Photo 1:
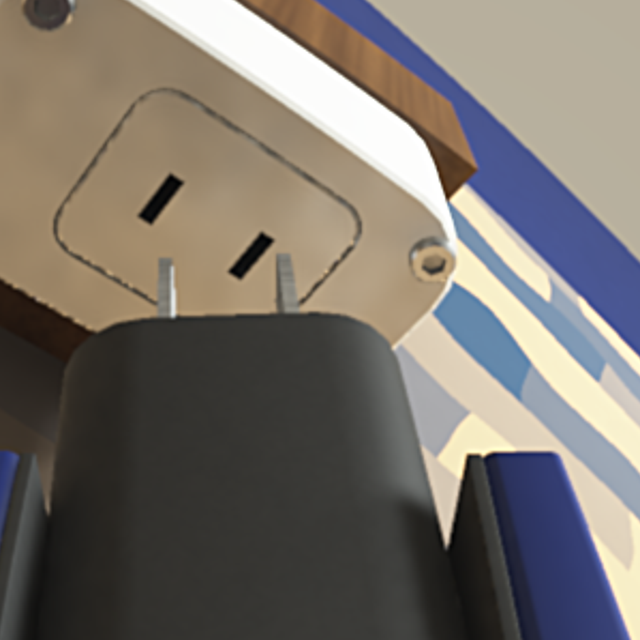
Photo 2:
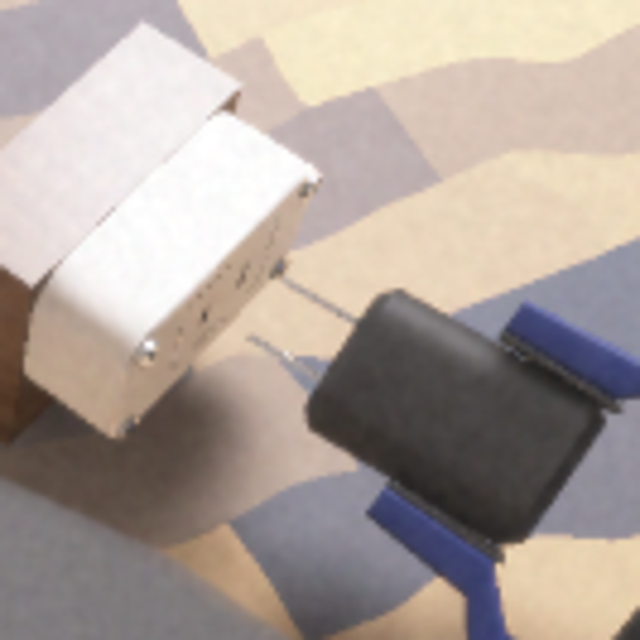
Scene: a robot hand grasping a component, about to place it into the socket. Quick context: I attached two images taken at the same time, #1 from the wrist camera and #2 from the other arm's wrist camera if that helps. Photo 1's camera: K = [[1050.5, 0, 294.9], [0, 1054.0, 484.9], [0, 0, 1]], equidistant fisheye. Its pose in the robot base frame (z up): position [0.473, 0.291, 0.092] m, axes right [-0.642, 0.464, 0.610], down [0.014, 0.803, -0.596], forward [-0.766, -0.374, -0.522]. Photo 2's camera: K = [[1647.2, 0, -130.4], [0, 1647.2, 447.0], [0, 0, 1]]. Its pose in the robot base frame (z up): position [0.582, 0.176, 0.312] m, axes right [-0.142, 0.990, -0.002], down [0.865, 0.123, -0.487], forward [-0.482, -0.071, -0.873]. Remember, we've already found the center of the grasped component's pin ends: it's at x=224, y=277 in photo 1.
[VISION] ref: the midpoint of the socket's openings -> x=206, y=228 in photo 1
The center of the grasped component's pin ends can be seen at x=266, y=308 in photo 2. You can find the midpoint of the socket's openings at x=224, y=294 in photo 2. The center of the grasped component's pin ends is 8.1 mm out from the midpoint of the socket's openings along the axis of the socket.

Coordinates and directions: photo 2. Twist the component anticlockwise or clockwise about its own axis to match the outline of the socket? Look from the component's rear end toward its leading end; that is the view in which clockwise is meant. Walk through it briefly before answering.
Across its leading end, its midline runs from x=246, y=339 to x=285, y=277
Matched to the socket, that would run from x=247, y=332 to x=284, y=284
So it's rolled about 36° anticlockwise
=> Clockwise
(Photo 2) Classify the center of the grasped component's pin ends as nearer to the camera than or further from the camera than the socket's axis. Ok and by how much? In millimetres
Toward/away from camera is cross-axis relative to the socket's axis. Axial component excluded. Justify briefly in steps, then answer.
Photo 2: leading end at x=266, y=308, socket at x=224, y=294
Photo 1: leading end at x=224, y=277, socket at x=206, y=228
Let g be the gap along the axis, d the offset away from photo 2's camera, and s the offset downward in photo 2
s ≈ -2.4 mm
In photo 2 it looks 8.3 mm out along the axis: 0.98 g + 0.22 d = 8.3
In photo 1 it looks 5.2 mm out along the axis: 0.48 g + 0.88 d + 0.07 s = 5.2
Solving: g = 8.1 mm, d = 1.7 mm
=> Further, 1.7 mm
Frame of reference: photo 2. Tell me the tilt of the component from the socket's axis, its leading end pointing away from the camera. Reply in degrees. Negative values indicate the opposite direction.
-2
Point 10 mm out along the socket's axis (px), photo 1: x=202, y=272
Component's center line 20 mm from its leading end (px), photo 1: x=232, y=395
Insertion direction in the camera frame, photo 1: [-0.02, -0.67, 0.74]
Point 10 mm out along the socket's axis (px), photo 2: x=265, y=322
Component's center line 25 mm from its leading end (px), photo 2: x=378, y=374
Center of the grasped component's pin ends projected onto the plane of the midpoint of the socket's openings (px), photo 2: x=233, y=285
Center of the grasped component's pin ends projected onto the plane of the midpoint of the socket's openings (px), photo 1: x=226, y=241
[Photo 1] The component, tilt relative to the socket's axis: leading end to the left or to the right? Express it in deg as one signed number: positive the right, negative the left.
-4
